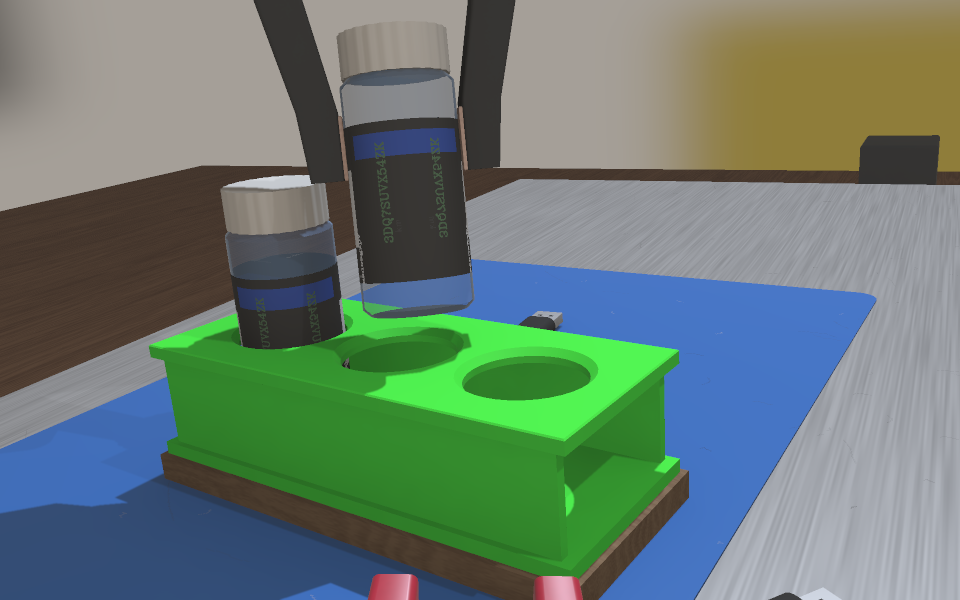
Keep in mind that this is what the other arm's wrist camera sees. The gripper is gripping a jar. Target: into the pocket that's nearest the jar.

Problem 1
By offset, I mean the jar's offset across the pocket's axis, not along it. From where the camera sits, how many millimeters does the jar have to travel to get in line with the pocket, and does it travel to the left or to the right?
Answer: 7 mm, to the left

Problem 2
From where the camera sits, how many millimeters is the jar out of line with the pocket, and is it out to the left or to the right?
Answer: 7 mm, to the right

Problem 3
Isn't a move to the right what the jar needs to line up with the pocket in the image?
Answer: No

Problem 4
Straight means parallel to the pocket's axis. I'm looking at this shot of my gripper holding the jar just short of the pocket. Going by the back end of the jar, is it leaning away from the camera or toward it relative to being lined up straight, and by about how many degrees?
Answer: Away from the camera, 11°

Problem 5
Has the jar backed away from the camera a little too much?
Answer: Yes

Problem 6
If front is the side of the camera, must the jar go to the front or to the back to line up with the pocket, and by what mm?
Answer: To the front, 3 mm.
